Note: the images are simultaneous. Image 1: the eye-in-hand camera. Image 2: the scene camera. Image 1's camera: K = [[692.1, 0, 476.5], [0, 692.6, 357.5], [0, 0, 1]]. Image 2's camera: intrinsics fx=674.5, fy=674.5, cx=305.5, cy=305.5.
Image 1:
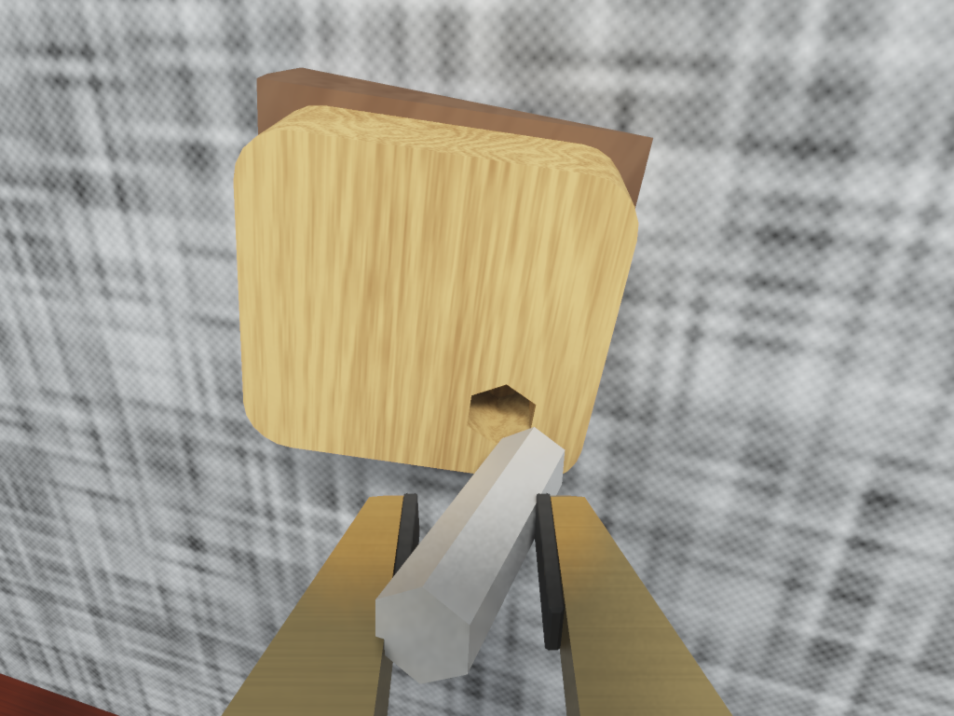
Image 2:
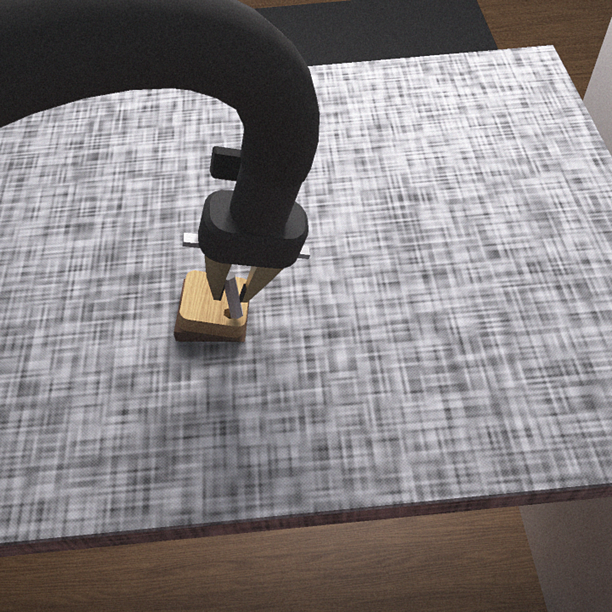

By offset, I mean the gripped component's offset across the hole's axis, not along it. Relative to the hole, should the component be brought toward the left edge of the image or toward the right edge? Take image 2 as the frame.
It should be brought toward the left edge.

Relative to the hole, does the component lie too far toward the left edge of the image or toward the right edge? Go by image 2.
It lies too far toward the right edge.

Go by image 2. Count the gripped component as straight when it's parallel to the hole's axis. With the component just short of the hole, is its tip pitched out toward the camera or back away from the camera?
Out toward the camera

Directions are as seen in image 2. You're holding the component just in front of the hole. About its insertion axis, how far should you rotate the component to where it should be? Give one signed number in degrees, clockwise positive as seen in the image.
+7.5°

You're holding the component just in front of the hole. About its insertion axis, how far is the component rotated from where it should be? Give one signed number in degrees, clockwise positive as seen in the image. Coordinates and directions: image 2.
-7.5°

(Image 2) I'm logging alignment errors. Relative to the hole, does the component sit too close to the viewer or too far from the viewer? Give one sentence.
It sits too close to the viewer.

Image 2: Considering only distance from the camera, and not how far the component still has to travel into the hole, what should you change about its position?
Move it farther from the camera

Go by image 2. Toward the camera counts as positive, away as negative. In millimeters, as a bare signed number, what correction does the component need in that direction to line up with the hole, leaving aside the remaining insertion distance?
-4

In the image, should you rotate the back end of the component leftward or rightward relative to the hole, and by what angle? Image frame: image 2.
Rightward, 18.2°

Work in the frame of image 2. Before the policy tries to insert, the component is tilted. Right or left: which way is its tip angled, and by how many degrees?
Right, 18.2 degrees

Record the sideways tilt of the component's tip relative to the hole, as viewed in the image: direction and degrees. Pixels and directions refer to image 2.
Right, 18.2°
